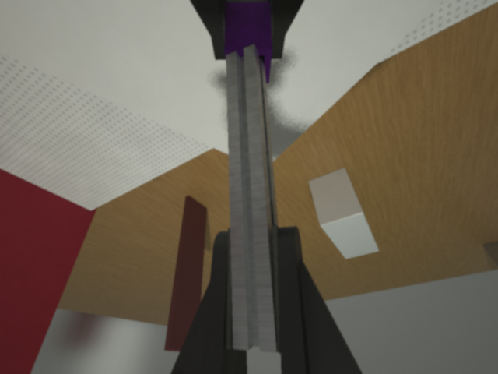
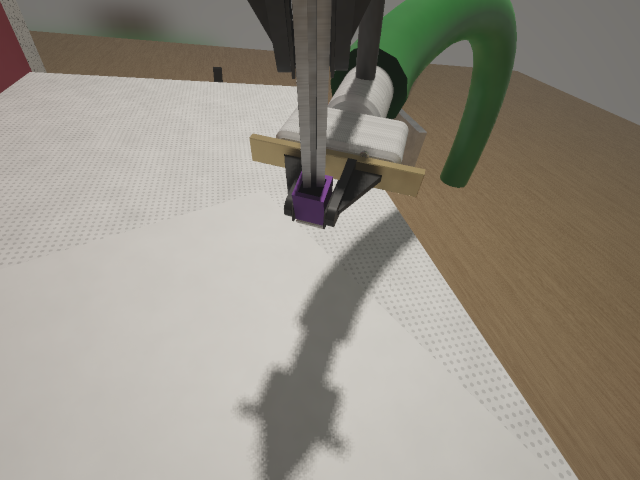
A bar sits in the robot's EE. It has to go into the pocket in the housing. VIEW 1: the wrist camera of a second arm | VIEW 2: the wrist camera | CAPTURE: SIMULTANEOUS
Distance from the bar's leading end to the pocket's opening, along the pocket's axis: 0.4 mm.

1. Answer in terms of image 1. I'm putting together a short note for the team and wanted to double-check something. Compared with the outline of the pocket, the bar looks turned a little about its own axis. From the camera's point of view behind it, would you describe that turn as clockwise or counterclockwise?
Counterclockwise

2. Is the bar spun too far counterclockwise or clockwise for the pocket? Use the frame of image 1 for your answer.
Counterclockwise

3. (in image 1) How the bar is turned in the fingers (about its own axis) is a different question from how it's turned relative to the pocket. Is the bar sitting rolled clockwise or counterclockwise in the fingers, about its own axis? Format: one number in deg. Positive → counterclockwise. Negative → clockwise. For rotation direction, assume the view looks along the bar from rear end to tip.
3

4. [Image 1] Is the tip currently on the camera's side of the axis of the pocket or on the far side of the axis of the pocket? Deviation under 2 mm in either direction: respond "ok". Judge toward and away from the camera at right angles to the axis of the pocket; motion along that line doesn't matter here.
camera's side

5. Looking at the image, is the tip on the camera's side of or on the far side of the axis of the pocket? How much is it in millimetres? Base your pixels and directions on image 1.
3.6 mm to the camera's side

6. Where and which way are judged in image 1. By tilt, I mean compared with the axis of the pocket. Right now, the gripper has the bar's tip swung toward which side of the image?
Left

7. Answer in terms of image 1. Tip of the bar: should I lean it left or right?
Right.

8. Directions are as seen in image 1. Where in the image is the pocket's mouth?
(248, 68)

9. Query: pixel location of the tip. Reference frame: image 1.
(245, 60)

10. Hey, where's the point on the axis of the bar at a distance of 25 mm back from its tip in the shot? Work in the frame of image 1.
(249, 126)

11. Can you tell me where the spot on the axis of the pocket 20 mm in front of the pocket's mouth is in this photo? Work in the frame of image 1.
(249, 117)

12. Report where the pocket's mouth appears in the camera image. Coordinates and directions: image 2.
(312, 185)

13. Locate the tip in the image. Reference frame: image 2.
(313, 178)

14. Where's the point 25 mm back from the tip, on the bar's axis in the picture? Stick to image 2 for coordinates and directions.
(312, 139)

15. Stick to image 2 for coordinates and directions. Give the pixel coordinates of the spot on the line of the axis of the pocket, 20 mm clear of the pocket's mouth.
(310, 155)

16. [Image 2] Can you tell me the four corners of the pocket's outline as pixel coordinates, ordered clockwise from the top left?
(305, 174), (326, 179), (320, 197), (297, 191)

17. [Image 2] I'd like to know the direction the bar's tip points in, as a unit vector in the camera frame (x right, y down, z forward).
[-0.01, 0.46, 0.89]

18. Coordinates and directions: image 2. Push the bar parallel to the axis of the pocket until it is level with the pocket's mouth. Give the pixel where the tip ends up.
(313, 179)

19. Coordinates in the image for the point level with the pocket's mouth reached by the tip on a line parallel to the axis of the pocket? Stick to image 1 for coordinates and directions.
(245, 60)
